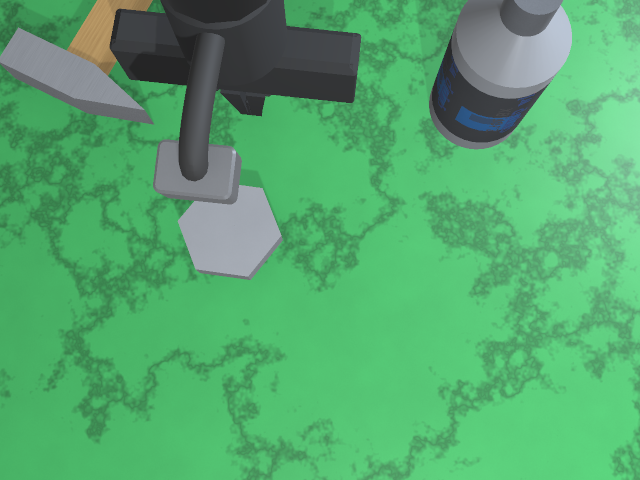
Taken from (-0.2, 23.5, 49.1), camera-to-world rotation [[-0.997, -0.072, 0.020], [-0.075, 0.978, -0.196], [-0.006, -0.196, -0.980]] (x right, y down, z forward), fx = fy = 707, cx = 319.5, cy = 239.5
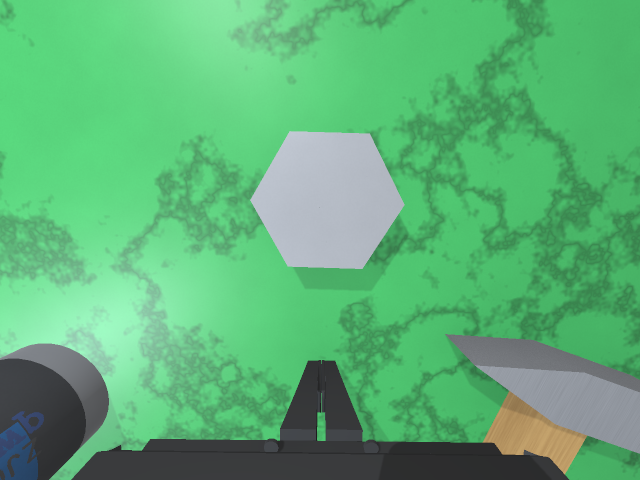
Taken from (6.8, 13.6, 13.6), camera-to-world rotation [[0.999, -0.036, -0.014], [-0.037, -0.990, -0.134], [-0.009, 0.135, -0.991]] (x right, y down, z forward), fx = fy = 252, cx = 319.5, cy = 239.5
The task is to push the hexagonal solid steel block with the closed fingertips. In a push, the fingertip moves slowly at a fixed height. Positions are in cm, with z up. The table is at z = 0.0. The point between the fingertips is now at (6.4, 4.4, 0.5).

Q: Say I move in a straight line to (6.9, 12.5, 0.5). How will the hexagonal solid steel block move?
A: It slides along with almost no turn.
